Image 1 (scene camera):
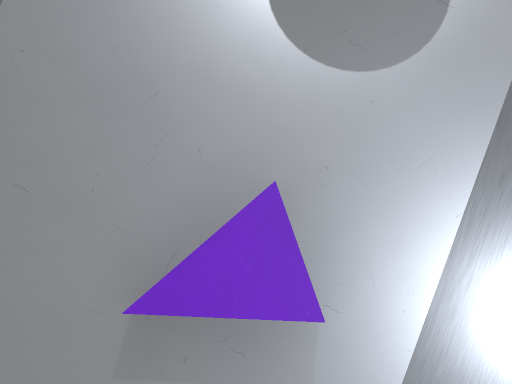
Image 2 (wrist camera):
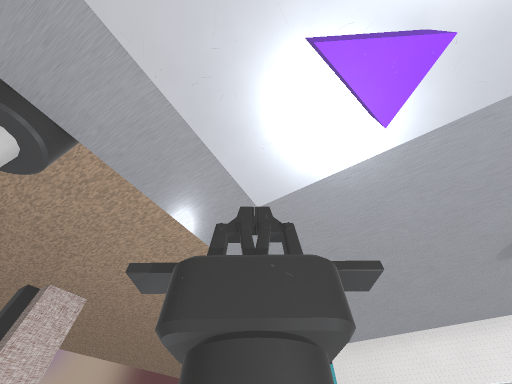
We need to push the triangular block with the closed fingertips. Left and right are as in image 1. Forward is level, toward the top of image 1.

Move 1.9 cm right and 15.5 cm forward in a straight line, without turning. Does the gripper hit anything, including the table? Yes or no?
No
